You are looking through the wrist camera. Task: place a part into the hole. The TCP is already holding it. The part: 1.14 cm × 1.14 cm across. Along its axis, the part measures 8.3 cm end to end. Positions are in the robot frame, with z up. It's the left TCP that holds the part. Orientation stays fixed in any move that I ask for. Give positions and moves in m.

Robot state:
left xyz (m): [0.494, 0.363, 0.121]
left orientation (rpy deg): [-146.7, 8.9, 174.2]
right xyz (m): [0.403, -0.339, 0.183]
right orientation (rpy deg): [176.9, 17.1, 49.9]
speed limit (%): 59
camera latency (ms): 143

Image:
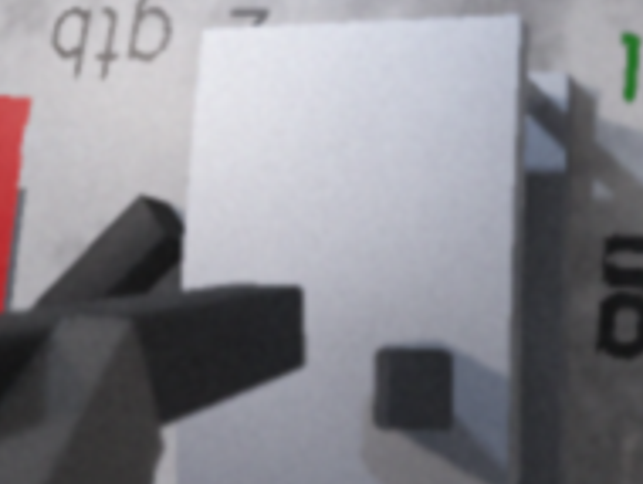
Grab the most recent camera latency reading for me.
143 ms
